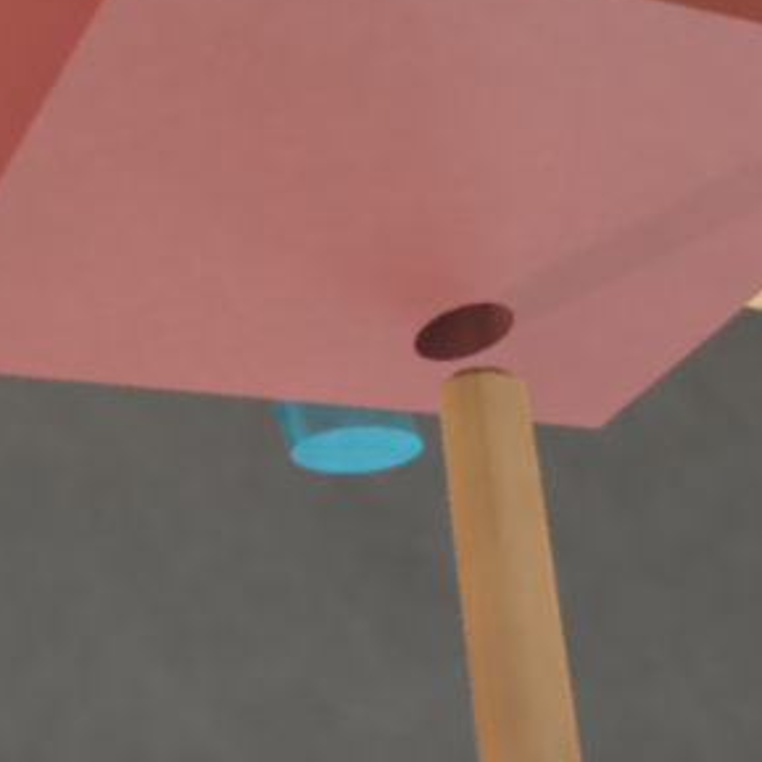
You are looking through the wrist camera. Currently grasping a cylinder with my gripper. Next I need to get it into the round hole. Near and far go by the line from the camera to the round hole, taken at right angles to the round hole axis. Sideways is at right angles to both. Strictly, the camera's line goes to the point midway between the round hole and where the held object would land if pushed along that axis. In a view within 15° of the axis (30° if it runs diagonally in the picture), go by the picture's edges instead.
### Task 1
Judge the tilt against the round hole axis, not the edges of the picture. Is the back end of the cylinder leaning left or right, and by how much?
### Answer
Left, 15°
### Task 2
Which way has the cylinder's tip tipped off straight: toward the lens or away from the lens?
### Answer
Toward the lens, by 5°.
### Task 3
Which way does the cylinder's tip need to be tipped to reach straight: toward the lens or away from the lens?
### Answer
Away from the lens, by 5°.
